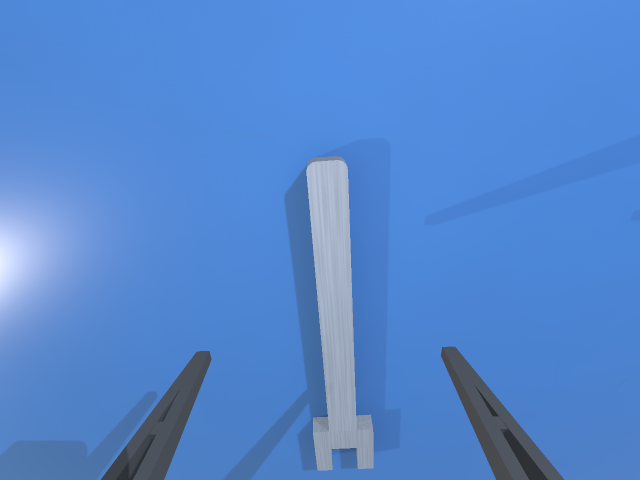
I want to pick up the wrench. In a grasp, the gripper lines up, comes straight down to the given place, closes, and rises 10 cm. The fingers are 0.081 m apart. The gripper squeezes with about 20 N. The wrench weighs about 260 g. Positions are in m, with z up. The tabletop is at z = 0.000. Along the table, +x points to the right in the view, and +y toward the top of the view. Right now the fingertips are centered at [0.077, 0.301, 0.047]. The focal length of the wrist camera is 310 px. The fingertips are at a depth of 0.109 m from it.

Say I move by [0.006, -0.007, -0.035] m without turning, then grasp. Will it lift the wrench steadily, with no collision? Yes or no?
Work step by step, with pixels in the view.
Open fingertips: [250, 311] and [425, 307]
Their height above the table: 0.012 m
Way in: clear.
Between the pads: nothing. They close 0.003 m short of it.
Answer: No

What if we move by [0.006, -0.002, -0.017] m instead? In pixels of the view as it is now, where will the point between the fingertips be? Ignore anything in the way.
[339, 324]

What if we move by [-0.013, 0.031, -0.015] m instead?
[290, 255]
